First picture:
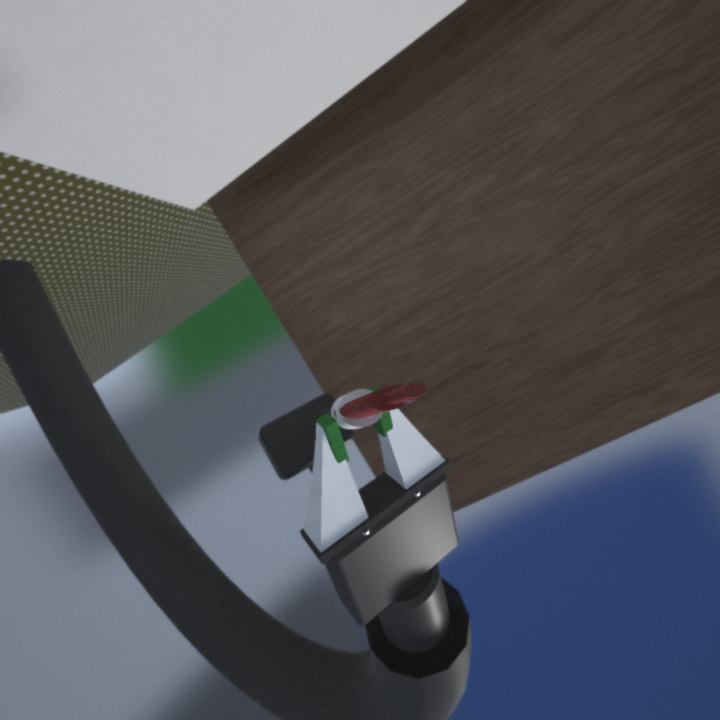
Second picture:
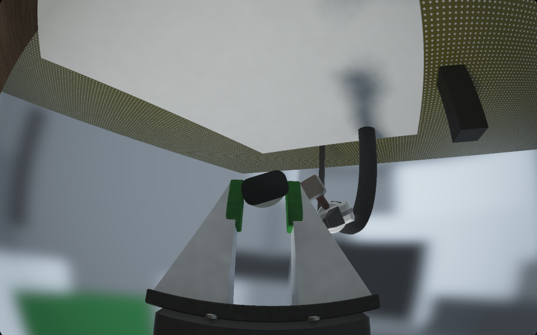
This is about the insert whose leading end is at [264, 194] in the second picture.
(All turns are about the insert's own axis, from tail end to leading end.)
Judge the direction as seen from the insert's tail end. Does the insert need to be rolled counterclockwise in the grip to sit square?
no
